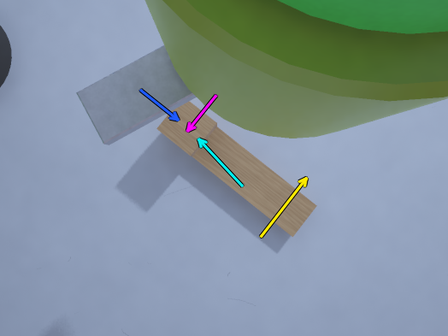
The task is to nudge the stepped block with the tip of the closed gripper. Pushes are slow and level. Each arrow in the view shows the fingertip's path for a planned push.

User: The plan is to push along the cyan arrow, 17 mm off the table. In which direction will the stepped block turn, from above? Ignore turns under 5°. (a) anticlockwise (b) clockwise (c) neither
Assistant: c
